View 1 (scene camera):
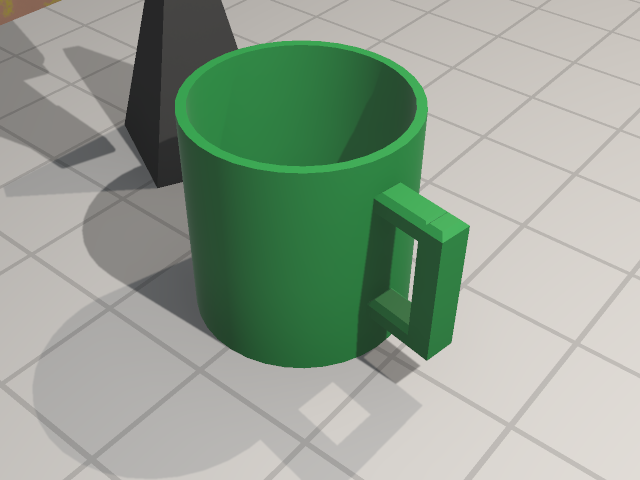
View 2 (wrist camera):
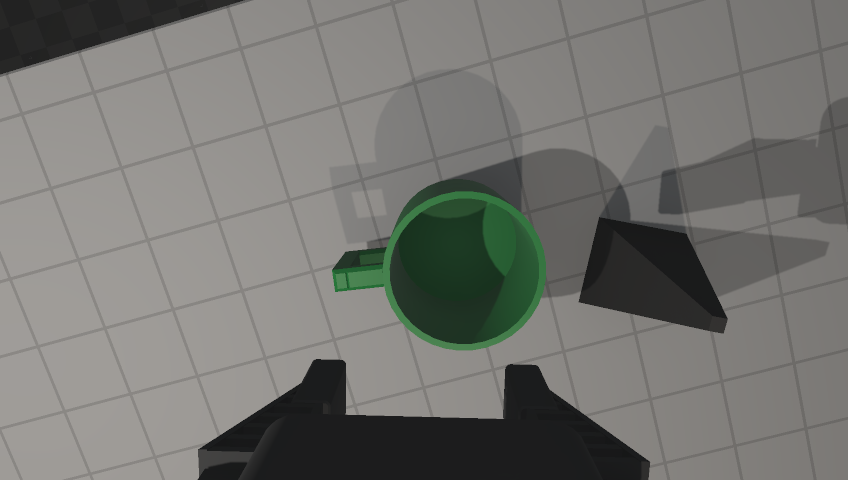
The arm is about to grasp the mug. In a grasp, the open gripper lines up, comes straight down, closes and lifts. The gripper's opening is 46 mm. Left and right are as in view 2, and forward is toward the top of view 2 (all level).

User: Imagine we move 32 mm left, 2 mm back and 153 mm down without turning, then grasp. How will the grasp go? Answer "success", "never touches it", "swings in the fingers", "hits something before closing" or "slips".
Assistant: success
